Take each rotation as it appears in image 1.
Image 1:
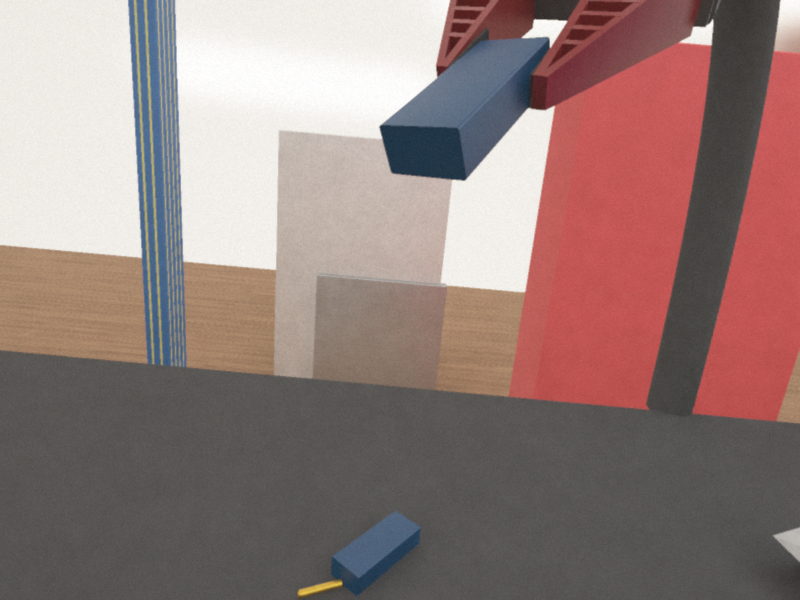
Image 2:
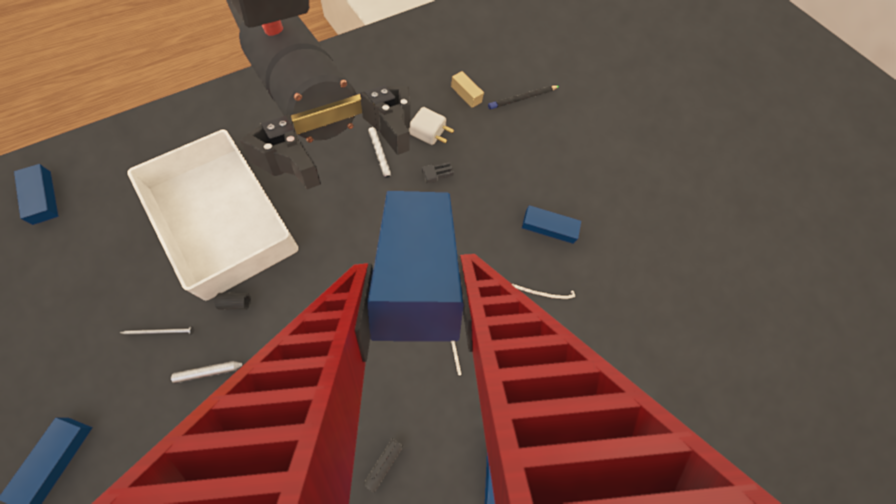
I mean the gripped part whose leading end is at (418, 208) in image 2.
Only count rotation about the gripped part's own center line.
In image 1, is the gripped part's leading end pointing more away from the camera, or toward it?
Toward

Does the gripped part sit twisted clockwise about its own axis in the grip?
No

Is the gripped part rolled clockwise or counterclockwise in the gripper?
Counterclockwise

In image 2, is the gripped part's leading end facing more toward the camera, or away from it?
Away
